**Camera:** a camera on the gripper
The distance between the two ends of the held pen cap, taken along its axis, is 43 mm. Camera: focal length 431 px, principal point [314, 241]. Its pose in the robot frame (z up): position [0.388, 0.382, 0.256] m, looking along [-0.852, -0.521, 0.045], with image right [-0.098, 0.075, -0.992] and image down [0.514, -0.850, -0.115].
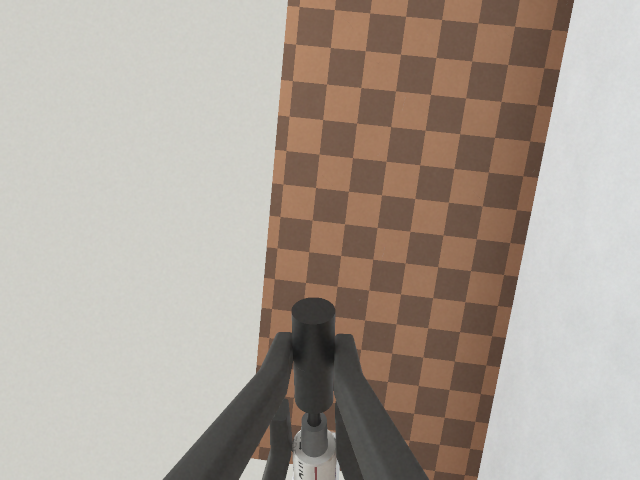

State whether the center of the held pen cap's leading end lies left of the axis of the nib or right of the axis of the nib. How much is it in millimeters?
0 mm

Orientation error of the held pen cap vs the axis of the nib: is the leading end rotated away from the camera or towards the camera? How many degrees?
3° towards

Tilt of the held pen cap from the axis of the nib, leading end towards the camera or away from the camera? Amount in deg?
3° towards

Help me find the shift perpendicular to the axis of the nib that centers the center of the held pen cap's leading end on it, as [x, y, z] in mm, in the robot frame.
[-2.4, 0.0, 0.3]

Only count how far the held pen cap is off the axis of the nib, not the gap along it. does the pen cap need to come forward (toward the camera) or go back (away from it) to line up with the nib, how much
back, 2 mm

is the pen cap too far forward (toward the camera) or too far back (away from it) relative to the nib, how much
too far forward, 2 mm

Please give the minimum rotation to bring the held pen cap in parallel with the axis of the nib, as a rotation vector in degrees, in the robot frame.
[0, 0, -3]

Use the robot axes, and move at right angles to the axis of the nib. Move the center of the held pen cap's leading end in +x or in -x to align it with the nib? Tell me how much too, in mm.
2 mm -x

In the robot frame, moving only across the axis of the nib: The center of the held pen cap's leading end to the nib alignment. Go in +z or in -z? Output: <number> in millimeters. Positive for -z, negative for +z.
0

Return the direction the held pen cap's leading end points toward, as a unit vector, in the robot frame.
[0.05, -1.00, -0.09]
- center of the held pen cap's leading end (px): [314, 398]
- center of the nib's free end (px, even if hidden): [314, 403]
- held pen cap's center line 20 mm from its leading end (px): [313, 360]
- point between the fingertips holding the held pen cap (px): [314, 346]
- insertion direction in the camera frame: [0.01, 0.86, 0.52]

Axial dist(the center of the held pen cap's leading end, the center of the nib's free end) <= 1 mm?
no
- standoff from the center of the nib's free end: 6 mm
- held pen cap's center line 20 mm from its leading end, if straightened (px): [313, 362]
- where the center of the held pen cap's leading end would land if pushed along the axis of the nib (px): [314, 408]
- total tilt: 3°
